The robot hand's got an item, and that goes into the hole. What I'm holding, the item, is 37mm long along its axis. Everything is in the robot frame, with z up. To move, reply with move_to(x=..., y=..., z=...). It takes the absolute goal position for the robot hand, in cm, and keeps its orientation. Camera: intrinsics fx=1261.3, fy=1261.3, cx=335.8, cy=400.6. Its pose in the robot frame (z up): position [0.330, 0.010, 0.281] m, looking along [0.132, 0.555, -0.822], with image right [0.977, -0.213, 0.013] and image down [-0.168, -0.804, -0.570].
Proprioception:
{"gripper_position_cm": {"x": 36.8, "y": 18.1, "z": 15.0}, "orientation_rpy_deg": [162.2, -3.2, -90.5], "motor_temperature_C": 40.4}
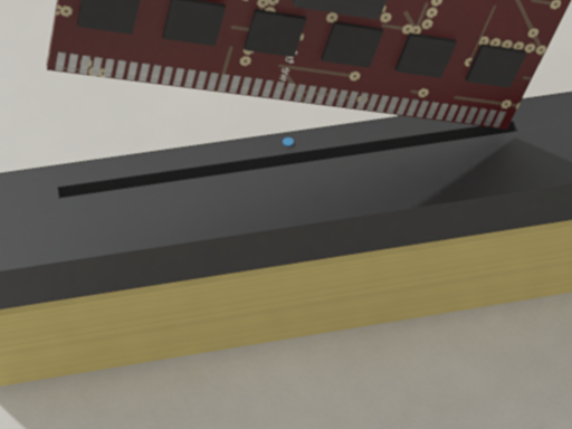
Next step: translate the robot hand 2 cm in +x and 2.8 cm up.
move_to(x=38.8, y=18.1, z=17.8)

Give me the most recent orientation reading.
[162.2, -3.2, -90.5]

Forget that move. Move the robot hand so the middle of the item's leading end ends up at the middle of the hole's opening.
move_to(x=36.8, y=18.1, z=13.5)
